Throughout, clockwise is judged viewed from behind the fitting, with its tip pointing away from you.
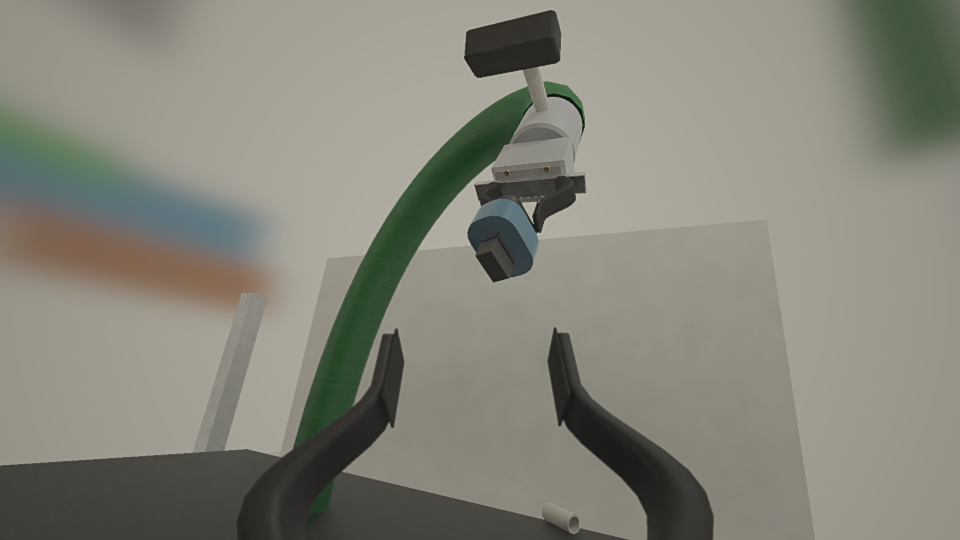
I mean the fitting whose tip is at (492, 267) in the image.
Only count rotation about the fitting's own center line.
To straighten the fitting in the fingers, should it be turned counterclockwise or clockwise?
counterclockwise
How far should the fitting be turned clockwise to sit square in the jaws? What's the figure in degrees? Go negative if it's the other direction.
-18
